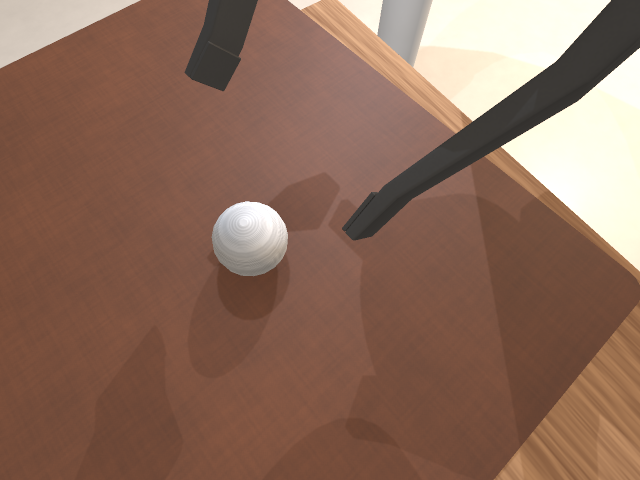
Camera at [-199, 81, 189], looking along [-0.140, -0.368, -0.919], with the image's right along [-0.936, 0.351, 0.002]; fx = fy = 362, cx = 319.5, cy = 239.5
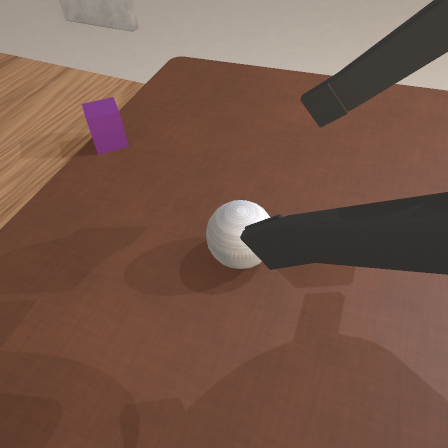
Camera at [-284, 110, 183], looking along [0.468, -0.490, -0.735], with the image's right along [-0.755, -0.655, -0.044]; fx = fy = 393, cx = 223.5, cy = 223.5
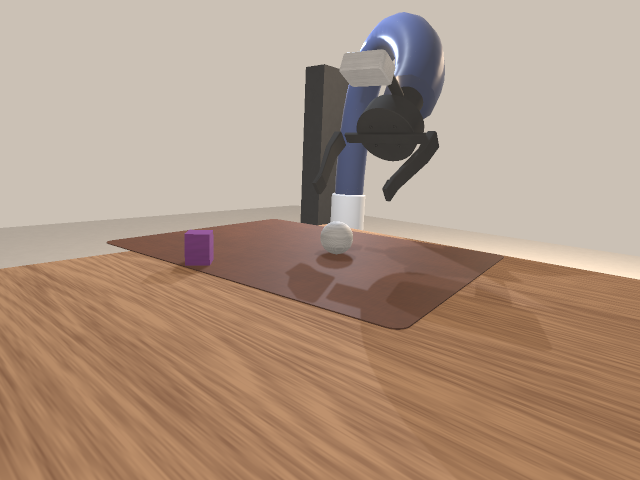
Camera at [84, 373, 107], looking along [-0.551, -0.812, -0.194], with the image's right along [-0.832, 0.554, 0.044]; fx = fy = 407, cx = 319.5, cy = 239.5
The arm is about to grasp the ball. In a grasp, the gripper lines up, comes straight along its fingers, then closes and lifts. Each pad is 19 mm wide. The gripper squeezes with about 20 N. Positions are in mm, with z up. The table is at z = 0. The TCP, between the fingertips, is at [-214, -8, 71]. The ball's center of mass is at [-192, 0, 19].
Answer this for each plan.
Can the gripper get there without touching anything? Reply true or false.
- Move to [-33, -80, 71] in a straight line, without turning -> true
